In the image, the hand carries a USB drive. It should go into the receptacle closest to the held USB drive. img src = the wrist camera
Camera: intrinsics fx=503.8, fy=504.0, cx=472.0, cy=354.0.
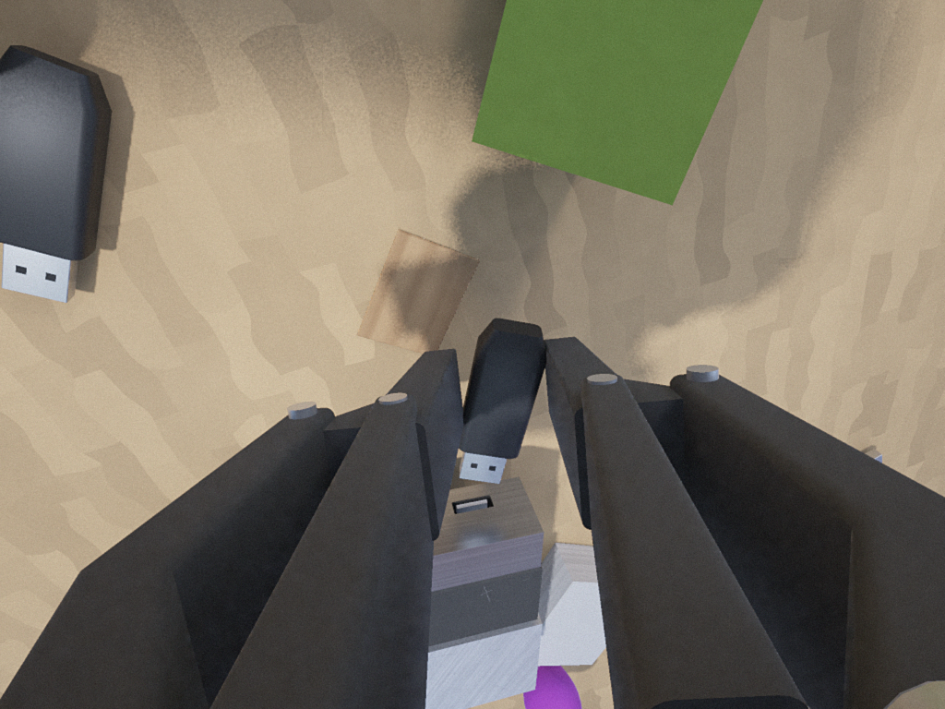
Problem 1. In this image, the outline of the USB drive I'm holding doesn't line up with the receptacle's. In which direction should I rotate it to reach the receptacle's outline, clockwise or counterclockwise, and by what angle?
Counterclockwise, 14°.
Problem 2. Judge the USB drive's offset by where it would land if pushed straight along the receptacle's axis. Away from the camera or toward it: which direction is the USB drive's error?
Toward the camera.
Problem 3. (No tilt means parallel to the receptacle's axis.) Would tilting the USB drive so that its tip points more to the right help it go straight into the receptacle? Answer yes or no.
yes
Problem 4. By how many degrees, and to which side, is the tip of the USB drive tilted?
11° to the left
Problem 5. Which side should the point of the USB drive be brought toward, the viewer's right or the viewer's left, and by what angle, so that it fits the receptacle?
The viewer's right, 11°
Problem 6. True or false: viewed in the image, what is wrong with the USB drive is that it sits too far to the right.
True
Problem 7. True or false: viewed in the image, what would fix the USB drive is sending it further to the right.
False
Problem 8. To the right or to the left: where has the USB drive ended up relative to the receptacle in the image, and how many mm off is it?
To the right, 2.1 mm
